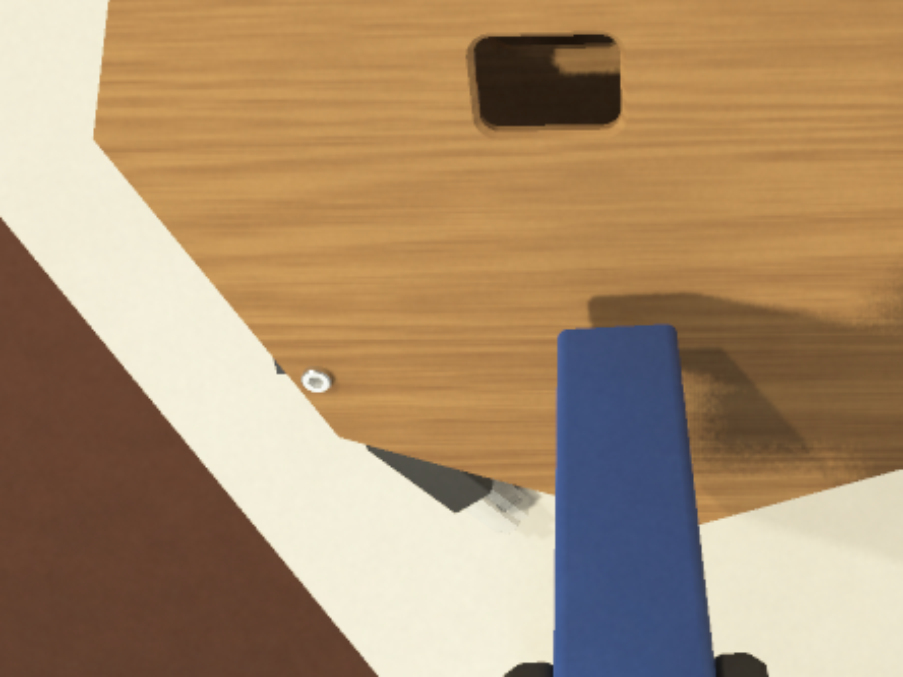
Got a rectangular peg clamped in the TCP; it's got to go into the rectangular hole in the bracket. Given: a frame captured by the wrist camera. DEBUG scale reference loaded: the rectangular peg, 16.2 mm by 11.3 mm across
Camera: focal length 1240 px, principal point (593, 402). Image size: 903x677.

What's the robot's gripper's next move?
Tilt the rectangular peg's back end 2.0° left and 4.1° farther from the camera, pivoting on its tip. Shift the rectangular peg 10.8 mm left and 35.7 mm closer to the camera. Then push it straight in.
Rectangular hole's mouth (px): (548, 87)
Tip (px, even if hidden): (618, 357)
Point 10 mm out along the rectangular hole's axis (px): (543, 130)
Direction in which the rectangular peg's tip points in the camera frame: [-0.02, -0.63, 0.78]
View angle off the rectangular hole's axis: 29.1°
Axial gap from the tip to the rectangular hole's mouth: 9.0 mm
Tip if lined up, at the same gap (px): (544, 125)
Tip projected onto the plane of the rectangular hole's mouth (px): (618, 316)
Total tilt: 4.6°
